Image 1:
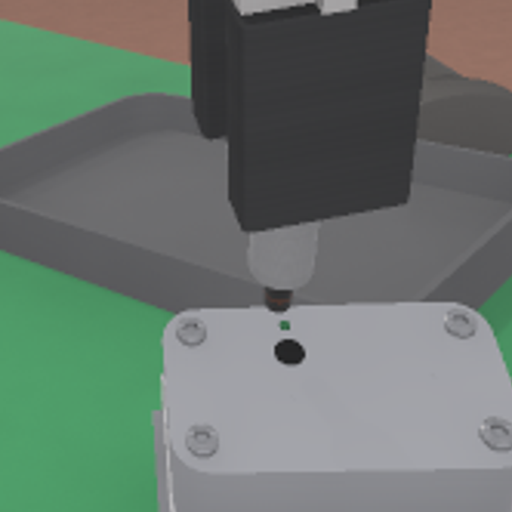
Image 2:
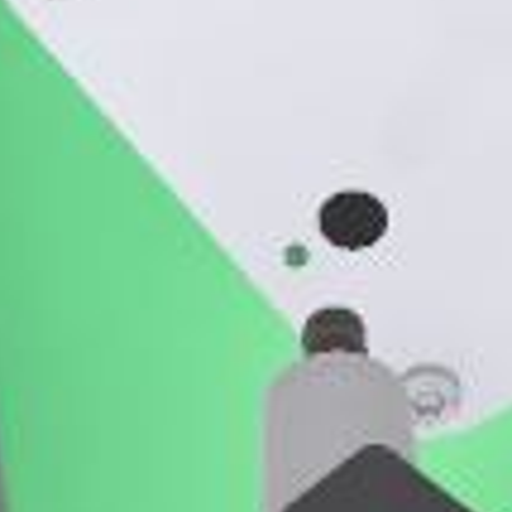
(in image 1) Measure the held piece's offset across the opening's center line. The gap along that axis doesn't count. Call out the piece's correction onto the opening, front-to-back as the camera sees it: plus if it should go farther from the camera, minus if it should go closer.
-2.9 mm
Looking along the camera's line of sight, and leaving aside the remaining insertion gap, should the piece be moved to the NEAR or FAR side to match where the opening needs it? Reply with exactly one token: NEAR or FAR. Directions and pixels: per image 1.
NEAR
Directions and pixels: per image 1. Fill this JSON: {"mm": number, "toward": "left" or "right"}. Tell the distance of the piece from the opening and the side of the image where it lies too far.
{"mm": 2.6, "toward": "left"}
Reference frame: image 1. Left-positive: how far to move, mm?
-2.6 mm
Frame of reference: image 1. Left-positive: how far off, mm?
2.6 mm
